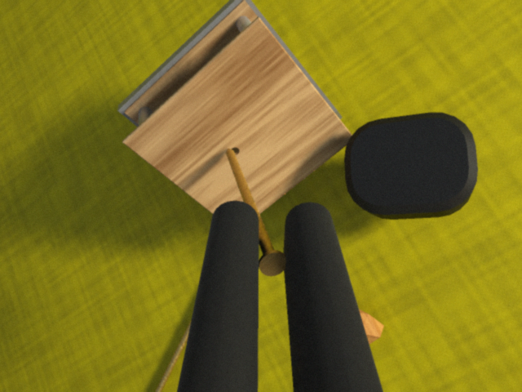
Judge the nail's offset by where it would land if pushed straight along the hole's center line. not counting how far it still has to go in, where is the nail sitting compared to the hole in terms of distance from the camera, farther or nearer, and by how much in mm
nearer, 2 mm
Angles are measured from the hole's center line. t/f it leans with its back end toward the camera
true
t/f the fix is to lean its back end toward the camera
false
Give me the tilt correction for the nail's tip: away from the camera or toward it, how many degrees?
Toward the camera, 7°
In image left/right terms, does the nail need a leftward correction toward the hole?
No
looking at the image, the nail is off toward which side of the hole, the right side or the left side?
the left side
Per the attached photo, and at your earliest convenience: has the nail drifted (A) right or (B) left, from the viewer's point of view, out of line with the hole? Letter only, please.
B
